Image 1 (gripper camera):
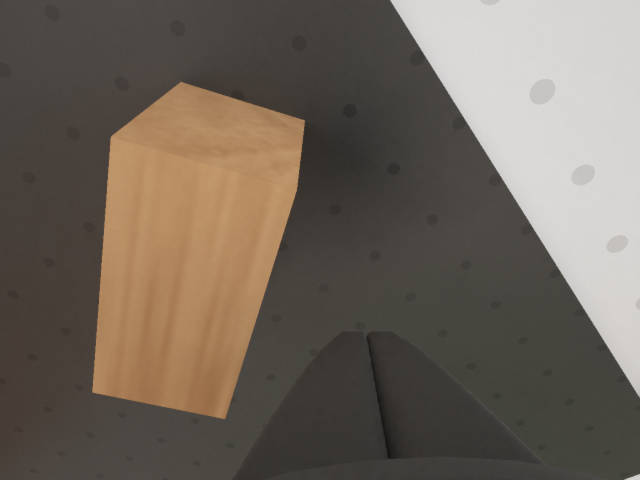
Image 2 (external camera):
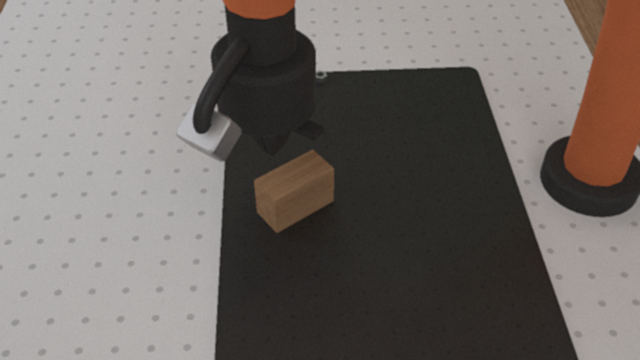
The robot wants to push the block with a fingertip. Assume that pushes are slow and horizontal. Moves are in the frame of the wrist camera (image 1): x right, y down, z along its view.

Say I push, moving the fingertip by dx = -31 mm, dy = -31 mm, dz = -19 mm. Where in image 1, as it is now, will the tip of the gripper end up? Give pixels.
(212, 196)

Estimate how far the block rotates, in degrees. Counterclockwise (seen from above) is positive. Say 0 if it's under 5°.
35

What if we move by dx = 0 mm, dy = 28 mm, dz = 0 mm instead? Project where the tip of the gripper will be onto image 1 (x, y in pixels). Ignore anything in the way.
(366, 463)

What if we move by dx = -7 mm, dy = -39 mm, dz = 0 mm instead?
(336, 170)

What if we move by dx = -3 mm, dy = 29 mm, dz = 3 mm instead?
(353, 460)

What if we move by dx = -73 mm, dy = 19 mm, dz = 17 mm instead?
(88, 398)

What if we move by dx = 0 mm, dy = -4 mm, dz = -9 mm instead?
(370, 330)
